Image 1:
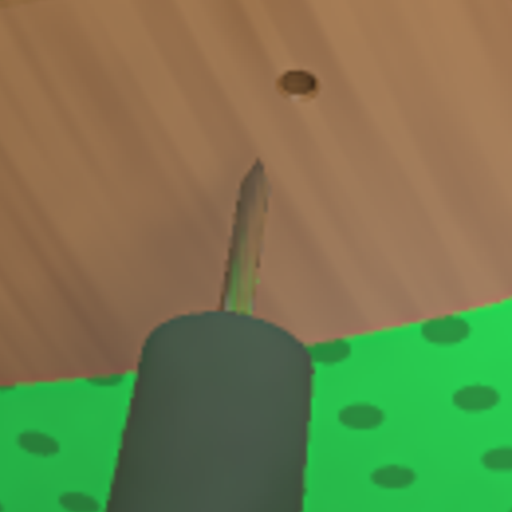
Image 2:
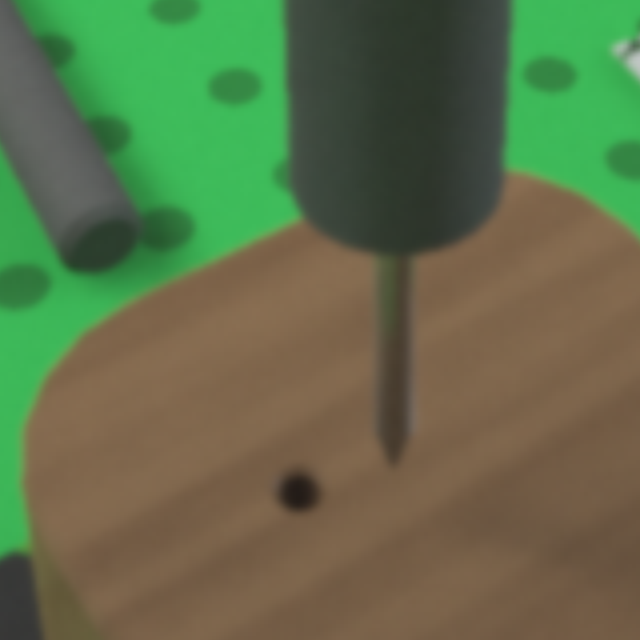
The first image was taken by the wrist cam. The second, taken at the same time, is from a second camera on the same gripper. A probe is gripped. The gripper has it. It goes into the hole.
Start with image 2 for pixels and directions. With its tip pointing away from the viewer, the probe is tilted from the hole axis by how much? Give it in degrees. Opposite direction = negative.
0.0
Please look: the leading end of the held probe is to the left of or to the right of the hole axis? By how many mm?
5.1 mm right
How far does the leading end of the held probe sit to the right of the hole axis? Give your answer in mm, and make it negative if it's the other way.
5.1
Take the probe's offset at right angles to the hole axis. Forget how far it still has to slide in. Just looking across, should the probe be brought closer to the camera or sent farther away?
farther away
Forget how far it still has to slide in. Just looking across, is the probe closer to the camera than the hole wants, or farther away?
closer
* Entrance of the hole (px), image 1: [297, 85]
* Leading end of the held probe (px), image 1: [258, 161]
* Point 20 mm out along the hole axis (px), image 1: [275, 266]
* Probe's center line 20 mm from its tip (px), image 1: [229, 352]
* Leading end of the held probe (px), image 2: [393, 466]
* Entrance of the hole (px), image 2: [299, 488]
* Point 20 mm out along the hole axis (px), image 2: [291, 227]
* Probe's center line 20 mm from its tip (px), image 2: [396, 193]
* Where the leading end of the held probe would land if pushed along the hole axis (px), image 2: [392, 511]
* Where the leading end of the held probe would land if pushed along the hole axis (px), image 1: [263, 130]
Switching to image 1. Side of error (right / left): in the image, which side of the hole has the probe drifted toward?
Left
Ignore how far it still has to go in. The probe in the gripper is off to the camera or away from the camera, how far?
Away from the camera, 4.9 mm.
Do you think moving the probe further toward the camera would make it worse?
No
